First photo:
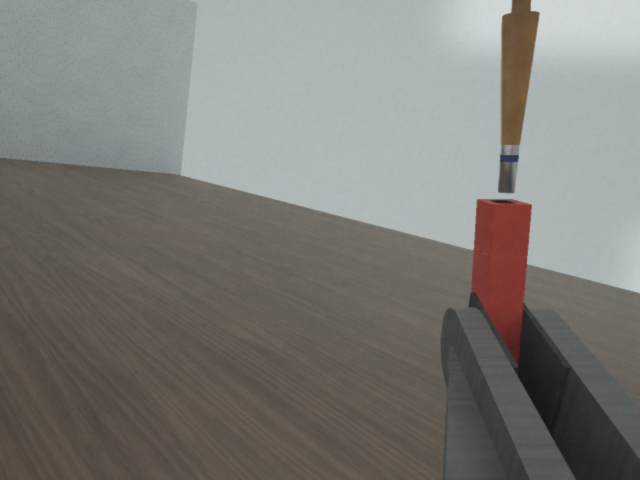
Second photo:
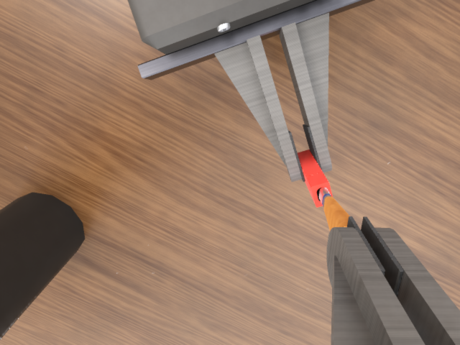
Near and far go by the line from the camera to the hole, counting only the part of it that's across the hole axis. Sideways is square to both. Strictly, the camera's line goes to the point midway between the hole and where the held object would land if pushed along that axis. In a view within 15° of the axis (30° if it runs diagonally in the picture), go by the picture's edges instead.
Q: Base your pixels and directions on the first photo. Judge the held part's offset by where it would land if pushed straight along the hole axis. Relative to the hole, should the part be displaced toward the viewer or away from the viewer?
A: Away from the viewer
